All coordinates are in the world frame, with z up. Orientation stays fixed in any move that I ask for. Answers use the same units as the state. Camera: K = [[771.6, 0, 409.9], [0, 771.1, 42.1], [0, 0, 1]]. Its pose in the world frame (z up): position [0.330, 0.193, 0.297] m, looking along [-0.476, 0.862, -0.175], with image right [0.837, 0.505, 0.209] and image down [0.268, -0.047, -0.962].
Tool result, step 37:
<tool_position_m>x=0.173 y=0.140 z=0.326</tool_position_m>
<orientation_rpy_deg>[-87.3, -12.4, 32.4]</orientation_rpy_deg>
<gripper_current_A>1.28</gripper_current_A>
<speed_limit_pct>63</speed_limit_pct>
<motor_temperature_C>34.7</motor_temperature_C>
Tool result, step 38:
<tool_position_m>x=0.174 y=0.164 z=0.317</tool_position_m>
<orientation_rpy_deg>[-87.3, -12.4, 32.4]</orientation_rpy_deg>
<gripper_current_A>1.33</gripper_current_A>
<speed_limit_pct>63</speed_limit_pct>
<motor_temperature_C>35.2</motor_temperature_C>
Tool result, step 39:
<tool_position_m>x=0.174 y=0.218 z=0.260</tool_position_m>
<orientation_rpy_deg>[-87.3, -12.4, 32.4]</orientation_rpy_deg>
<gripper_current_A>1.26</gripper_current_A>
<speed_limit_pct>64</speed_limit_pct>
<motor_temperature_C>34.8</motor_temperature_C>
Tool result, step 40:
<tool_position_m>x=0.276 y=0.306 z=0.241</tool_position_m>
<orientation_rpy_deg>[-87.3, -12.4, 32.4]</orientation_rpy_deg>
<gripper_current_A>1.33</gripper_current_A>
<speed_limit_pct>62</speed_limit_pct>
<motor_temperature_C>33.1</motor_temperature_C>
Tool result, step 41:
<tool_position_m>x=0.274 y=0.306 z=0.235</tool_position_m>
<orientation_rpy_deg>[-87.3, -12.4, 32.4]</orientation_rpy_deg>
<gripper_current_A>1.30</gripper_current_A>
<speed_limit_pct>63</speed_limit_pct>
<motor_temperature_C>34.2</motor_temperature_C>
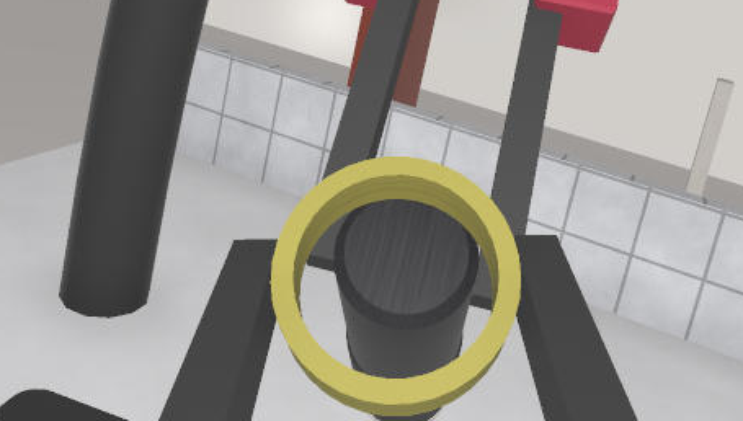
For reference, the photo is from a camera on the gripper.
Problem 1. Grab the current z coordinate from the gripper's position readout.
0.235 m
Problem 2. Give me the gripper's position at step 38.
x=0.174 y=0.164 z=0.317
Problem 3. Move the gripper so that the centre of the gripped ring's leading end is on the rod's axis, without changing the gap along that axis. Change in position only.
x=-0.002 y=0.004 z=0.005
